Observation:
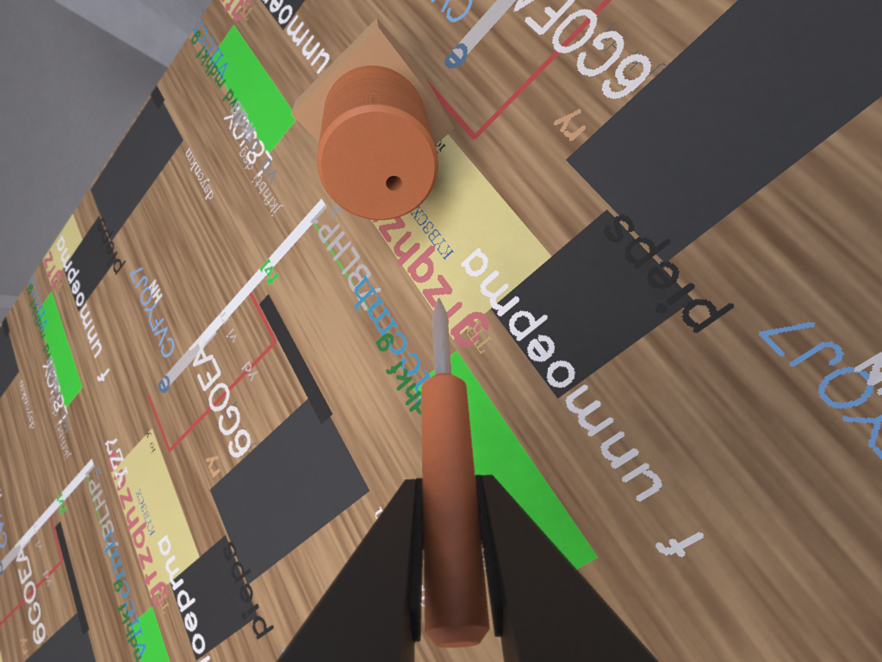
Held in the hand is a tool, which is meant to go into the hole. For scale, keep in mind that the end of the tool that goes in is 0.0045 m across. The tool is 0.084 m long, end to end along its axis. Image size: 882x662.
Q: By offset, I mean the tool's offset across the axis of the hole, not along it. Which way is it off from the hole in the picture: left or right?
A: Right
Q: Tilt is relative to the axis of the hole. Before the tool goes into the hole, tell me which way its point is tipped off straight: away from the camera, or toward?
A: Toward
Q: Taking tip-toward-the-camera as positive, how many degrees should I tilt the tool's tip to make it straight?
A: -3 degrees
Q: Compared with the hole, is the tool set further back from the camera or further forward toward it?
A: Further back
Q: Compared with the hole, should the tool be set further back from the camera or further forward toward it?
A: Further forward
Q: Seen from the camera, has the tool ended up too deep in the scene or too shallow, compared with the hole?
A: Too deep
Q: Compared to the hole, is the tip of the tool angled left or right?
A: Right.
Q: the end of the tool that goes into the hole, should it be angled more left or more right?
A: left
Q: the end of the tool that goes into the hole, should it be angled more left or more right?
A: left
